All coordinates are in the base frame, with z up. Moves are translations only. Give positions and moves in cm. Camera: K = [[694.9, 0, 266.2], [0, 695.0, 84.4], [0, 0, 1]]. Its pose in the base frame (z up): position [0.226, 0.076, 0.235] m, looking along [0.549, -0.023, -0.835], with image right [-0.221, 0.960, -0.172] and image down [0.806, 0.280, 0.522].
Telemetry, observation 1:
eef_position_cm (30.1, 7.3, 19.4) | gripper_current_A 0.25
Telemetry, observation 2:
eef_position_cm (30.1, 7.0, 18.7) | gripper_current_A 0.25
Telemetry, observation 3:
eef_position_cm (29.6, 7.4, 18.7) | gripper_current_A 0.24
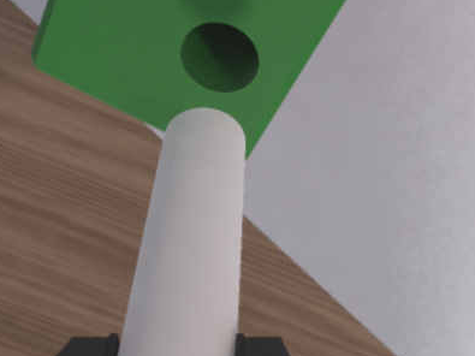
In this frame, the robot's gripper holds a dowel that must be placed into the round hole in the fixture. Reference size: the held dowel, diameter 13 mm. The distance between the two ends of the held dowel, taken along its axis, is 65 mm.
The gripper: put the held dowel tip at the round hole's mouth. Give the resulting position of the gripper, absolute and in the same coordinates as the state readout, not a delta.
(28.9, 7.2, 17.5)
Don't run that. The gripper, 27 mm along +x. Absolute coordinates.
(32.3, 7.4, 18.7)
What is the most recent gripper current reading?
0.24 A
